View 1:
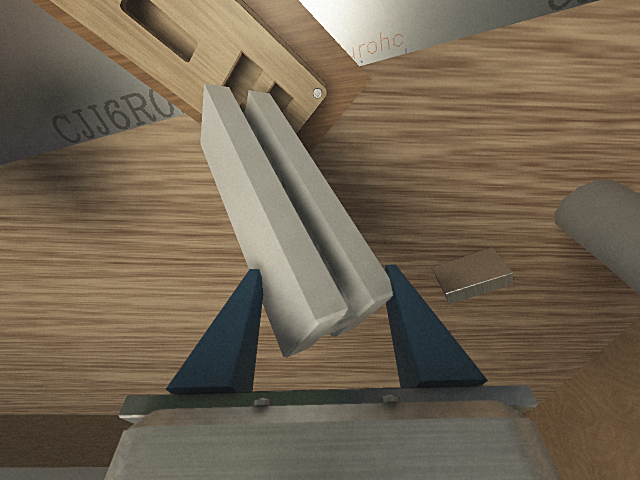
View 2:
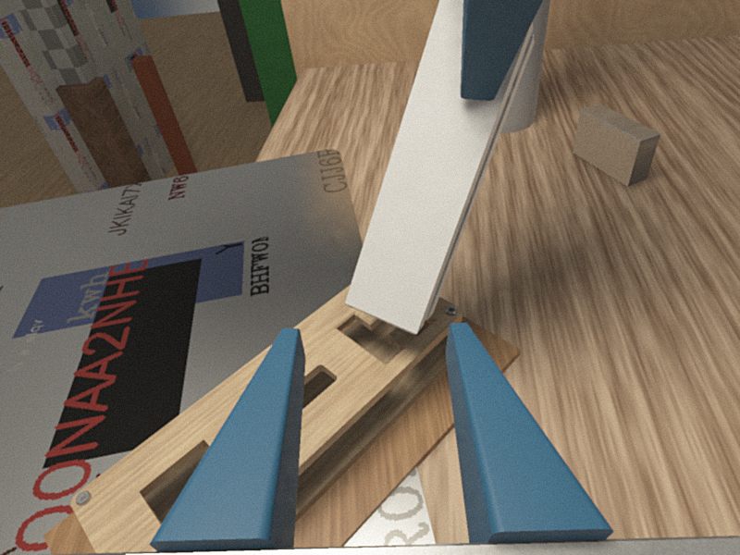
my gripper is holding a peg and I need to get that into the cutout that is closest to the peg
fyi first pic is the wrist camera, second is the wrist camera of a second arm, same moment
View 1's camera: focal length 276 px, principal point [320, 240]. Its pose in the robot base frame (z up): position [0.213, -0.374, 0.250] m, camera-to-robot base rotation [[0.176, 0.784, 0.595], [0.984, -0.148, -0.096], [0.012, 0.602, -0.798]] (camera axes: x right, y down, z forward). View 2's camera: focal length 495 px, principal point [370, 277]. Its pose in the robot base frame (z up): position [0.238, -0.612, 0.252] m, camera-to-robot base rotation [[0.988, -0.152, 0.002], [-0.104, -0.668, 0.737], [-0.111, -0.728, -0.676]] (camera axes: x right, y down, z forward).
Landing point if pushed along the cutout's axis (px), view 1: [240, 110]

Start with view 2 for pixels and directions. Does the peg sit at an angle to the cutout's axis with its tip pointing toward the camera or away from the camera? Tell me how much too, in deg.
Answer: Toward, 24 deg

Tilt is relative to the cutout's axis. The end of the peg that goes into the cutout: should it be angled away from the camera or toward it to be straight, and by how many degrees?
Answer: Away from the camera, 24°
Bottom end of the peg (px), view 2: [390, 310]
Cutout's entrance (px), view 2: [384, 323]
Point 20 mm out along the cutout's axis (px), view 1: [246, 108]
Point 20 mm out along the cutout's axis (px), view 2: [381, 298]

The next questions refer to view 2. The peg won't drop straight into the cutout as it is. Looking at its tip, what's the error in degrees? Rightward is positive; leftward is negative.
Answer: -25°

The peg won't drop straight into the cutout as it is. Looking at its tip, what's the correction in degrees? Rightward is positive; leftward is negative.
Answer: +25°
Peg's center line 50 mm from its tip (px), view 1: [260, 170]
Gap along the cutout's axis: 20.1 mm
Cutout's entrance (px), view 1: [252, 102]
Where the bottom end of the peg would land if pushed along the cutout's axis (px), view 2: [393, 335]

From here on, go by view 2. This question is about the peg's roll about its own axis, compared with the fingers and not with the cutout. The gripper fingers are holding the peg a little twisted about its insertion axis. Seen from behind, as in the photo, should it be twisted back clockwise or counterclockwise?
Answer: Counterclockwise

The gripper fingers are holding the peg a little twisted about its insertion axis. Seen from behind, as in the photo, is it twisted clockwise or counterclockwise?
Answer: Clockwise

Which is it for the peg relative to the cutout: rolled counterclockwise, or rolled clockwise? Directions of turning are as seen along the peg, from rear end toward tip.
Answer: Counterclockwise

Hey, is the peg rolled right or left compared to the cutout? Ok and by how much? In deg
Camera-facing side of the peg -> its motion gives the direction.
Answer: Right, 22 deg

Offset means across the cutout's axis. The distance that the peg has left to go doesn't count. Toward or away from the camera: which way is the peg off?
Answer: Toward the camera

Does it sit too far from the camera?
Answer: No.
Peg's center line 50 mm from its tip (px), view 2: [421, 220]
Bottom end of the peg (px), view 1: [233, 117]

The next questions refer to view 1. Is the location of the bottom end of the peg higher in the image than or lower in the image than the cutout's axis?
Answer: Lower

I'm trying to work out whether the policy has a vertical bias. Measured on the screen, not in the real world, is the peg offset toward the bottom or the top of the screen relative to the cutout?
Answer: Bottom

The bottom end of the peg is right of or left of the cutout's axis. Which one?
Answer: Left

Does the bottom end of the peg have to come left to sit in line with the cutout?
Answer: No

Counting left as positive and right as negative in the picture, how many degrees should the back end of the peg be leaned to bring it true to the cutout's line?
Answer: 25°

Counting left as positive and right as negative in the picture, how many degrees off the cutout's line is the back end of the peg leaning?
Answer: -25°
